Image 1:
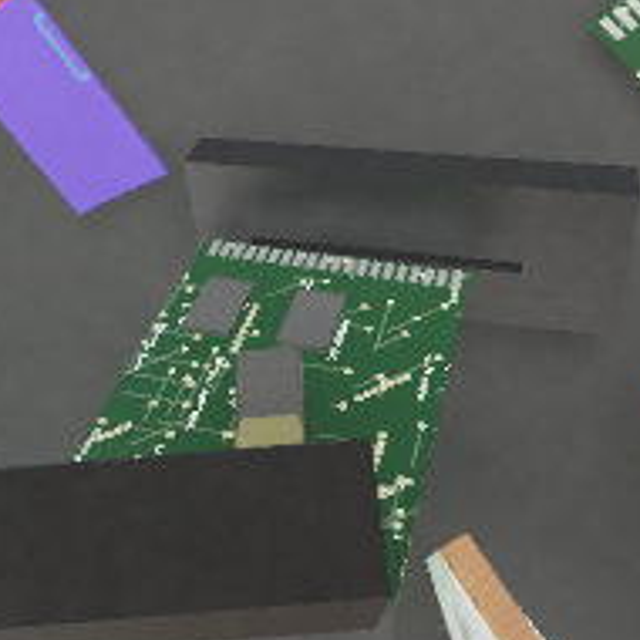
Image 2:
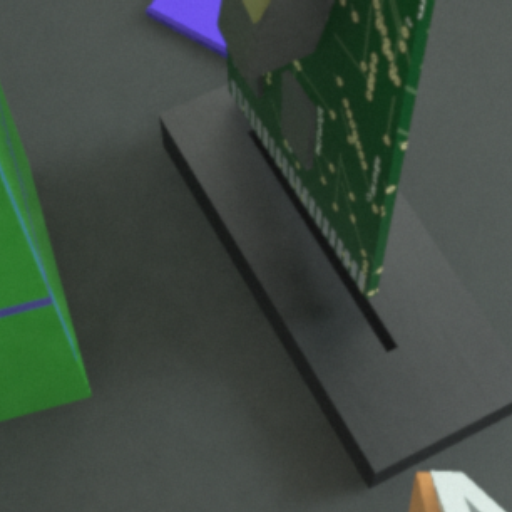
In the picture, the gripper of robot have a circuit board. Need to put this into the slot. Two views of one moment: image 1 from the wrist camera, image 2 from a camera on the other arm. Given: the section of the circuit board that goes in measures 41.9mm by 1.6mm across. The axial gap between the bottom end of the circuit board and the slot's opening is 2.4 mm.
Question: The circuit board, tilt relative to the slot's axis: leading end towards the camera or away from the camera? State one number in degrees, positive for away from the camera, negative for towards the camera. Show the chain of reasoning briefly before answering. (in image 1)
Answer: If it were straight, the circuit board would be seen about 41° from end-on
It's seen about 42° from end-on
Its back end leans 42 - 41 = 1° away from the camera, so its leading end points towards the camera
Answer: -1

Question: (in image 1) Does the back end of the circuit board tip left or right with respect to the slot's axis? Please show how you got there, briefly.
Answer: Leading end at [334, 258]
10 mm back along its center line: [316, 300]
If it were straight, that would be at [319, 301]
The difference has a component of 3.2 px left
At about 6.87 px/mm, that's 3.2 / 6.87 = 0.5 mm
Its back end leans asin(0.5 / 10) = 3° that way, so its leading end points right
Answer: left

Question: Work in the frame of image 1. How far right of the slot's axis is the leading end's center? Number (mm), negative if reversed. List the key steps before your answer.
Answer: Leading end at [334, 258], slot at [381, 254]
Gap along the axis ≈ 2.4 mm
Pushed straight in, it lands at [337, 249]
Its miss has a component of 43.6 px left
Scale that way ≈ 6.44 px/mm
Offset = 43.6 / 6.44 = 6.8 mm
Answer: -6.8

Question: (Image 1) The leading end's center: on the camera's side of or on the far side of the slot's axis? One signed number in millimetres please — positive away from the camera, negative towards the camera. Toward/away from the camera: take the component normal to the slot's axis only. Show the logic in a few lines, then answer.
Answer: Image 1: leading end at [334, 258], slot at [381, 254]
Image 2: leading end at [299, 189], slot at [319, 235]
Let g be the gap along the axis, d the offset away from image 1's camera, and s the offset to the right in image 1
s ≈ -6.8 mm
In image 1 it looks 2.6 mm out along the axis: 0.64 g + 0.77 d + 0.03 s = 2.6
In image 2 it looks 6.1 mm out along the axis: 0.55 g - 0.29 d - 0.78 s = 6.1
Solving: g = 2.3 mm, d = 1.7 mm
Answer: 1.7
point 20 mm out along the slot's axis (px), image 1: [356, 344]
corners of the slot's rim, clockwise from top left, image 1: [250, 237], [522, 263], [521, 273], [251, 246]
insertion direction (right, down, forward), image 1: [0.24, -0.57, 0.78]
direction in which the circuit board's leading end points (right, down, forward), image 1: [0.29, -0.56, 0.77]
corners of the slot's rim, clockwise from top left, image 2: [246, 132], [258, 127], [398, 347], [386, 352]
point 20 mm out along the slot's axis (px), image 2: [331, 145]
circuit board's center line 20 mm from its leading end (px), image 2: [303, 85]
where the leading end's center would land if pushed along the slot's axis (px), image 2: [298, 199]

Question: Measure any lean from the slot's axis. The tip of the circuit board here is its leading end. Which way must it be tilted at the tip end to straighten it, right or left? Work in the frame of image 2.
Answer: left

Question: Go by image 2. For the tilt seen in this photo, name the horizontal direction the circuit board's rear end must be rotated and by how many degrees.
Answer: Right, 2°
